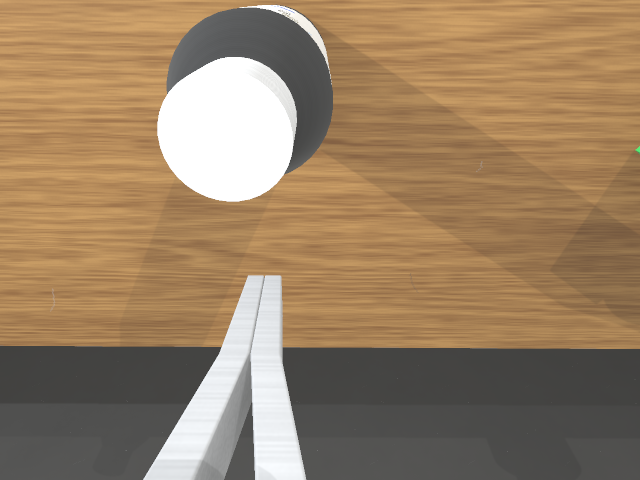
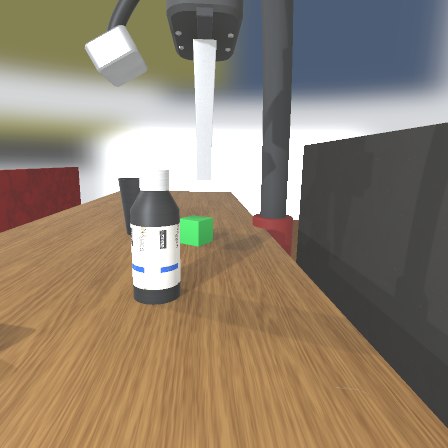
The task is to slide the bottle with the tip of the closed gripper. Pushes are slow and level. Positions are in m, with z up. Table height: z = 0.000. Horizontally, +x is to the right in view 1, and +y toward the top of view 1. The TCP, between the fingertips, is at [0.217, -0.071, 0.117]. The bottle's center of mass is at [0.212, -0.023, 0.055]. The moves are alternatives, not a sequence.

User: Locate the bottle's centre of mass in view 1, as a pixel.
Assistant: [263, 82]

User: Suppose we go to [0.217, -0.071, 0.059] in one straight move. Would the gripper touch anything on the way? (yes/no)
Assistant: no

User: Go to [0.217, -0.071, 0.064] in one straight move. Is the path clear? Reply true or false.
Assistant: true

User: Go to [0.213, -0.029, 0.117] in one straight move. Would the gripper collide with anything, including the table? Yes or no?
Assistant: Yes

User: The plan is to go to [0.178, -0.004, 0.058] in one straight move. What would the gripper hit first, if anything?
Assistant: The bottle
